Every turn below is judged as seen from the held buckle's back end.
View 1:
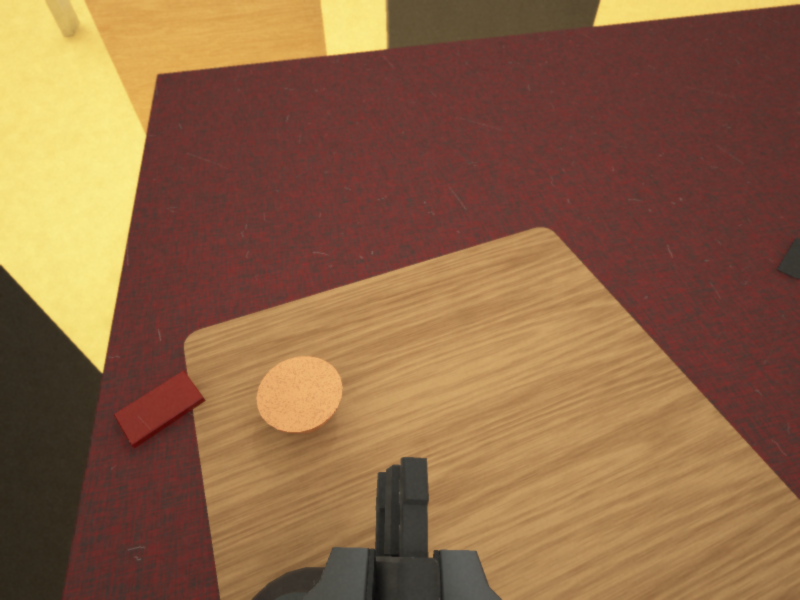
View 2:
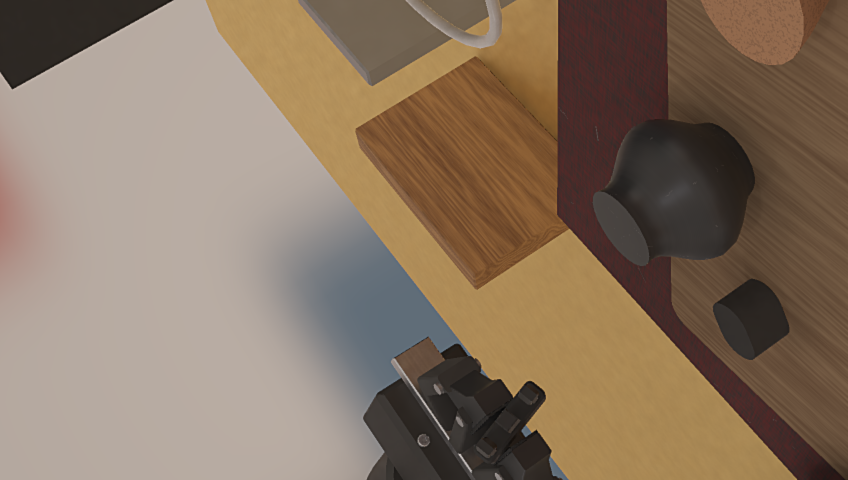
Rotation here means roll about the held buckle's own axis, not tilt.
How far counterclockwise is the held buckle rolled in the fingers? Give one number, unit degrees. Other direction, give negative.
-16
